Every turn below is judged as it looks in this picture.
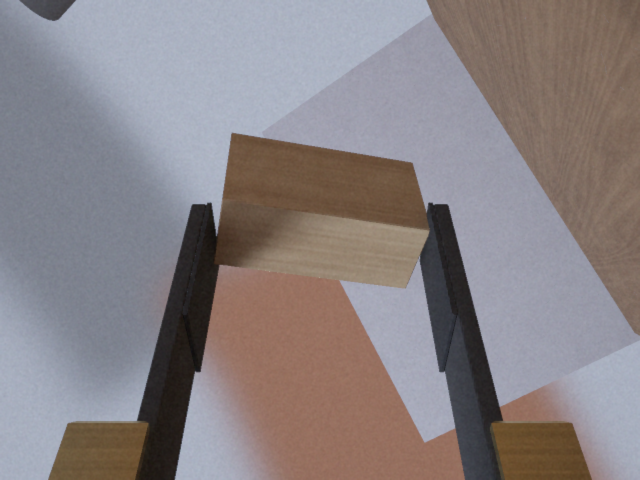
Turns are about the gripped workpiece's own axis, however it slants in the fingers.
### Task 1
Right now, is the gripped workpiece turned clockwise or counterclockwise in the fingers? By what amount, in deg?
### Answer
12° clockwise
